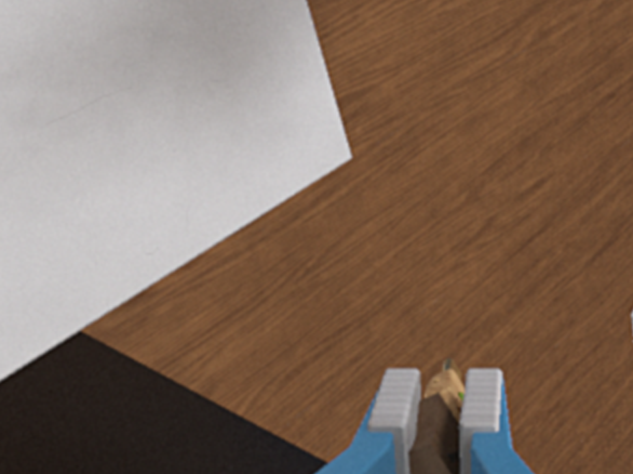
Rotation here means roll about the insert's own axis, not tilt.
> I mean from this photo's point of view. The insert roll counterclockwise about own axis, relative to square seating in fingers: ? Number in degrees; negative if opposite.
+26.6
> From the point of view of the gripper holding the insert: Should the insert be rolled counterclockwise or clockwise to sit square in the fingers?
clockwise
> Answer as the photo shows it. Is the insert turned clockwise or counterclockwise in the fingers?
counterclockwise
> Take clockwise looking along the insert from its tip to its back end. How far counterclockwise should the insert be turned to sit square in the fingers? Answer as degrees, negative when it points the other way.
+26.6
